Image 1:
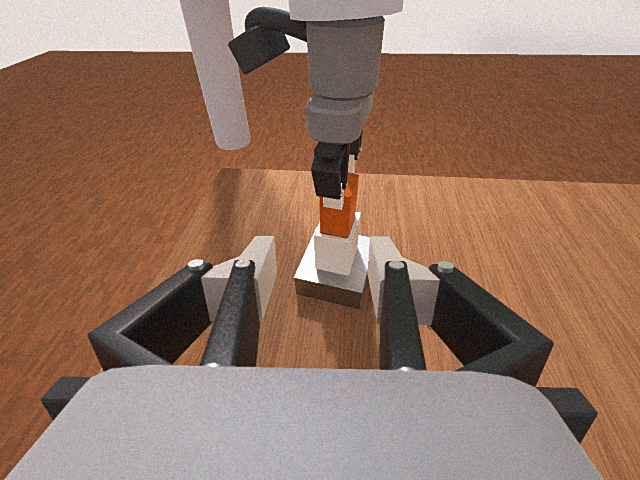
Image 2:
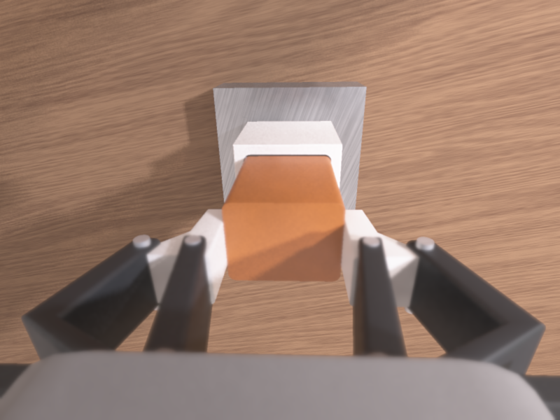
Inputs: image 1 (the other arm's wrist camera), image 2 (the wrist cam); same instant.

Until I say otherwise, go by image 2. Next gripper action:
It's lined up and straight, so push it straight in.
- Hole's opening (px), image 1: (338, 223)
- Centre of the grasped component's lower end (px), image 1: (338, 222)
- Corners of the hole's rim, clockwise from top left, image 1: (329, 209), (356, 214), (348, 239), (318, 233)
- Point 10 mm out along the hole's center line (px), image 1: (338, 216)
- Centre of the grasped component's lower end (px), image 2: (287, 187)
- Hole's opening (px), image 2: (287, 186)
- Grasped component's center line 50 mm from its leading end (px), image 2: (283, 240)
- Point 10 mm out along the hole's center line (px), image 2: (286, 194)
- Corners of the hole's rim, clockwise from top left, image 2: (242, 154), (331, 154), (328, 216), (246, 215)
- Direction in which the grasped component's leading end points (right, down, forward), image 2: [0.04, -0.44, 0.90]
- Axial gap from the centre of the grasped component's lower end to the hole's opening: 1.1 mm
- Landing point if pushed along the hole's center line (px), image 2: (287, 186)
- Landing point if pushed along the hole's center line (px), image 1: (338, 223)
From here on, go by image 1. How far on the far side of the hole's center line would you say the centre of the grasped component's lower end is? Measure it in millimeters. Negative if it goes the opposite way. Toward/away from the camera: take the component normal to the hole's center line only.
0.0
